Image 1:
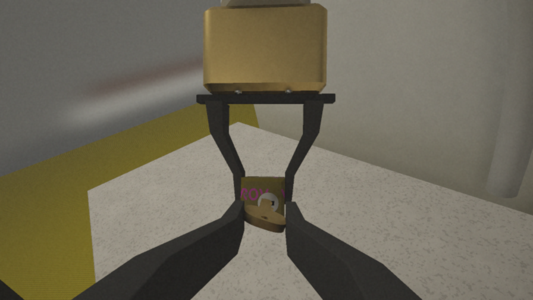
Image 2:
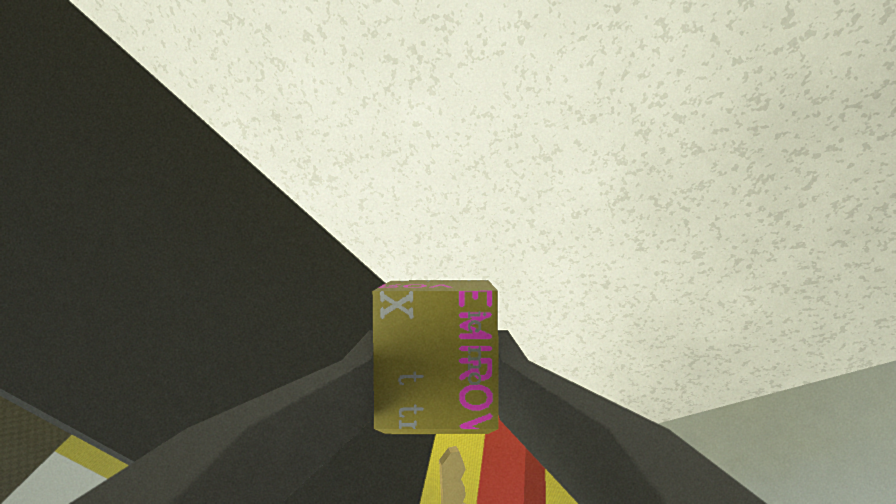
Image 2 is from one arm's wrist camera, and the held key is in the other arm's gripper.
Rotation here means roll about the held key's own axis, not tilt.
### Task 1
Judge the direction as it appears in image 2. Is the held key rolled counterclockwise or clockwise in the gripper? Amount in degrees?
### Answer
16.9° counterclockwise
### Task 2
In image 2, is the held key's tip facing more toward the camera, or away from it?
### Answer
toward
